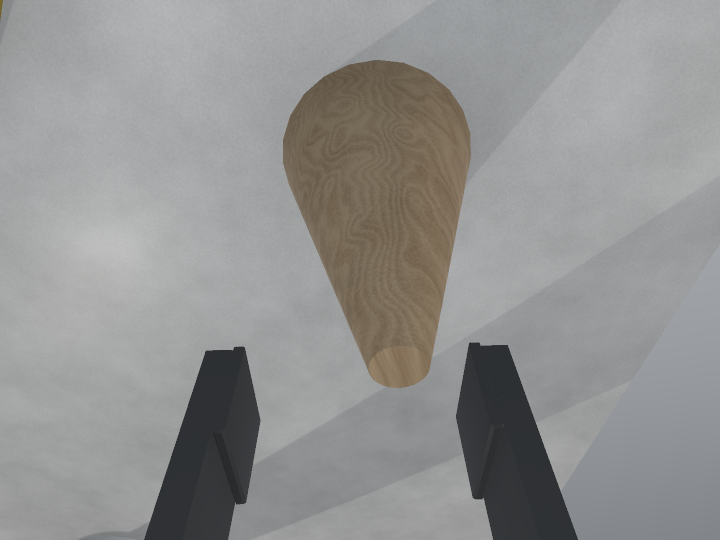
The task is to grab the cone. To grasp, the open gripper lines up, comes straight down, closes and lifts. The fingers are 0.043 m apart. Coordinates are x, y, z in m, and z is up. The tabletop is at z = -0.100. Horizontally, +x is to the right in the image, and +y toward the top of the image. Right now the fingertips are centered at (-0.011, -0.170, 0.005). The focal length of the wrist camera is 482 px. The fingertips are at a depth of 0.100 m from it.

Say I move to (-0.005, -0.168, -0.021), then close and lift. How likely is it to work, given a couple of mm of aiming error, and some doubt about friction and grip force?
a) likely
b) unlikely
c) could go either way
a

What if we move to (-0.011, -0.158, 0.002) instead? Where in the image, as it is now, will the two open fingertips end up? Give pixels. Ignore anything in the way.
(247, 332) and (466, 329)

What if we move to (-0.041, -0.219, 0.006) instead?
(164, 508) and (326, 505)

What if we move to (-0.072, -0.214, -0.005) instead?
(60, 464) and (216, 461)

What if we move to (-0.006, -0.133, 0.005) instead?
(257, 234) and (523, 230)
